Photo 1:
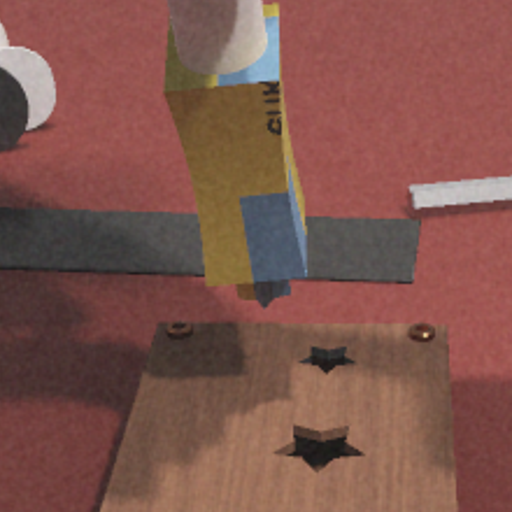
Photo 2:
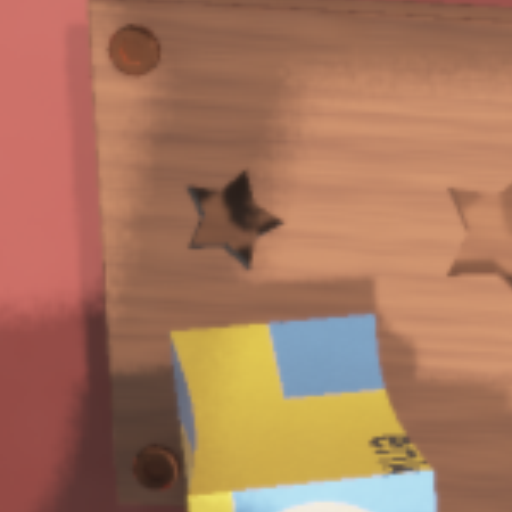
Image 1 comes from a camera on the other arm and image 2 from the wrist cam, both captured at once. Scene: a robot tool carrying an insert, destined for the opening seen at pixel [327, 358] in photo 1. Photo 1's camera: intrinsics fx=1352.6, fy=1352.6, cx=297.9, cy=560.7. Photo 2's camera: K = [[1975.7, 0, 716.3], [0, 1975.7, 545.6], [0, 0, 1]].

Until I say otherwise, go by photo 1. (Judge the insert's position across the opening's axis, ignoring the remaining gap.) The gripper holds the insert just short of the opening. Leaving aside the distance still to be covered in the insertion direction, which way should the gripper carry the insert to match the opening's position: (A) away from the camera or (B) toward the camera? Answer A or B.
A
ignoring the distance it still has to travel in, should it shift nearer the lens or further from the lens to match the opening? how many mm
further from the lens, 7.6 mm
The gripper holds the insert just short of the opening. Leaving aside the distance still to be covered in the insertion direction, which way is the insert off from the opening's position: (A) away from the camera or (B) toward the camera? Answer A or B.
B
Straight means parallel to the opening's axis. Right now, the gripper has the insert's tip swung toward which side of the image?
Right
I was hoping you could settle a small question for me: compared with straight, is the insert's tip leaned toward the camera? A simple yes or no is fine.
No
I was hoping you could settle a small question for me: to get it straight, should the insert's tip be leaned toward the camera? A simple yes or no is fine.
Yes
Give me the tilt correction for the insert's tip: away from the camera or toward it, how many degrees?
Toward the camera, 16°
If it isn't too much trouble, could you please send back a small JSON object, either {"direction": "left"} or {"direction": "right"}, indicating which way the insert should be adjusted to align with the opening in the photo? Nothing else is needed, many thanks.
{"direction": "right"}
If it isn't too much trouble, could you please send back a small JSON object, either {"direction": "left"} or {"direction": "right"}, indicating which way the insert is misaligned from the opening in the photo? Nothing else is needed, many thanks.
{"direction": "left"}
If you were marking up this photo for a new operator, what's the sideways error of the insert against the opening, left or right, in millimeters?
Left, 12.0 mm
